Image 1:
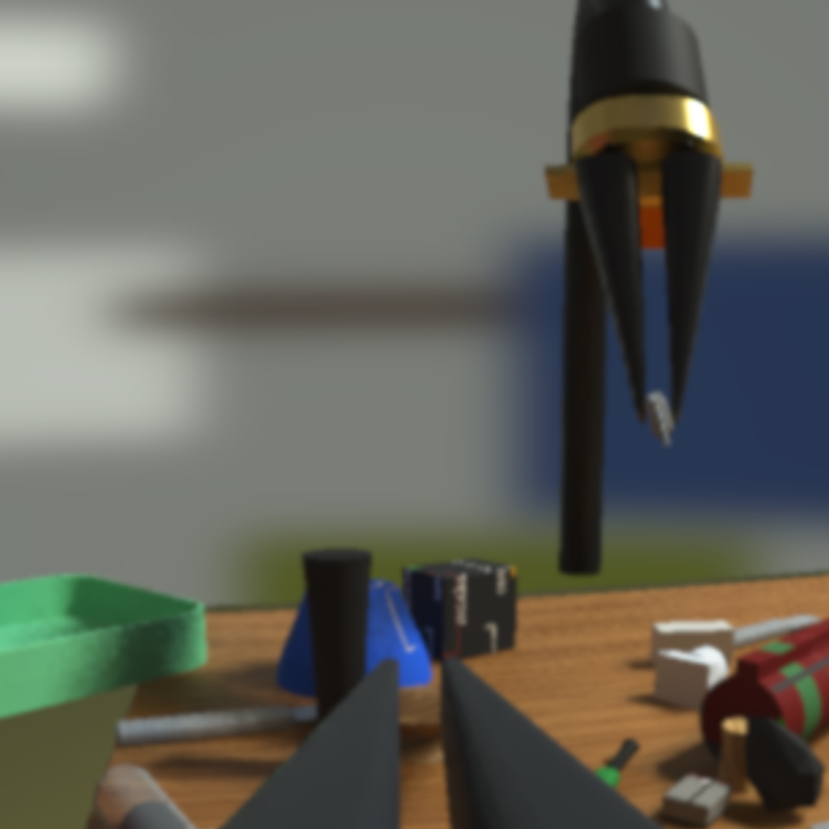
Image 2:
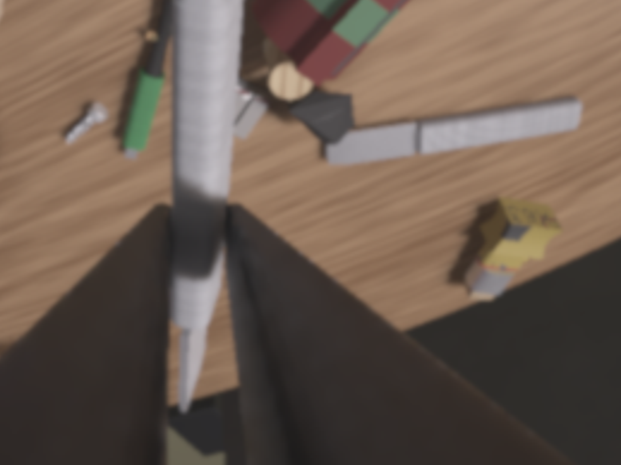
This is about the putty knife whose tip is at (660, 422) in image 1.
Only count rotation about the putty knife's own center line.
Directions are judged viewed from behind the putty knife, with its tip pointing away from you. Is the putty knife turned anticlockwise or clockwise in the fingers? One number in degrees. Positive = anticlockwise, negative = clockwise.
-16

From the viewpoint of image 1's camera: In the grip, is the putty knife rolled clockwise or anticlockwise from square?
Anticlockwise
